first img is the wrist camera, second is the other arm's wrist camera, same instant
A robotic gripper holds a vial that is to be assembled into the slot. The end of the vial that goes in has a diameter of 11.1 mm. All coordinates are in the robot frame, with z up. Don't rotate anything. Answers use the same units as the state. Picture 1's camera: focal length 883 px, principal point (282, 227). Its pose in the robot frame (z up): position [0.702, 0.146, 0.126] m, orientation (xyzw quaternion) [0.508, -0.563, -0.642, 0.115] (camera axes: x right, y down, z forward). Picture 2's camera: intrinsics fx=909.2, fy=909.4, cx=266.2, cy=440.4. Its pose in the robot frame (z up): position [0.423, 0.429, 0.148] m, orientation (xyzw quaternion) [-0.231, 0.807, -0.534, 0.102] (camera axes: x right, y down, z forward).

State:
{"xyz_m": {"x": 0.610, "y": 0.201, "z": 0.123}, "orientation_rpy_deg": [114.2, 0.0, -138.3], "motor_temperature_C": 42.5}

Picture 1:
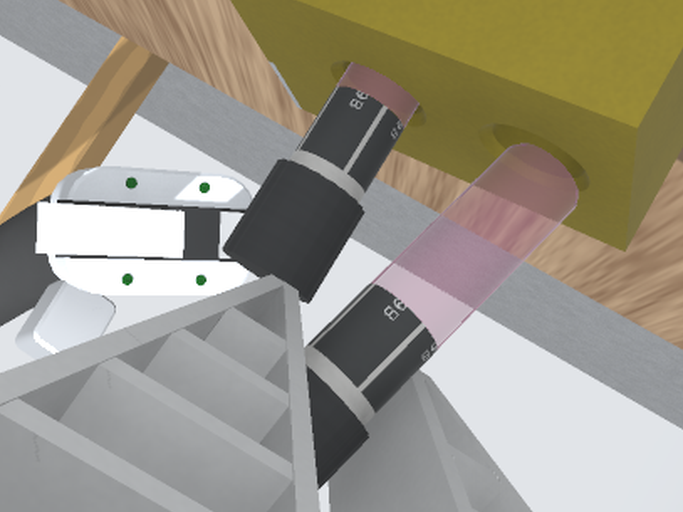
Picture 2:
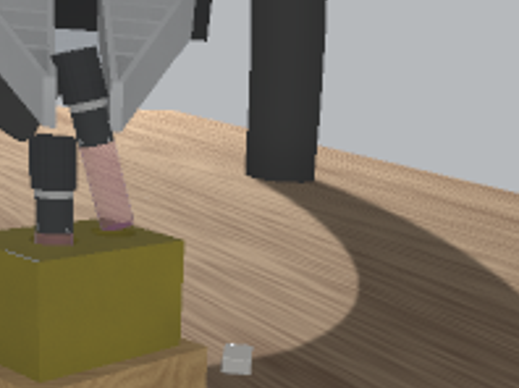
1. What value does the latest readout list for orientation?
[114.2, 0.0, -138.3]
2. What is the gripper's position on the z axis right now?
0.123 m
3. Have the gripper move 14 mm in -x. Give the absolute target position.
{"x": 0.596, "y": 0.201, "z": 0.123}
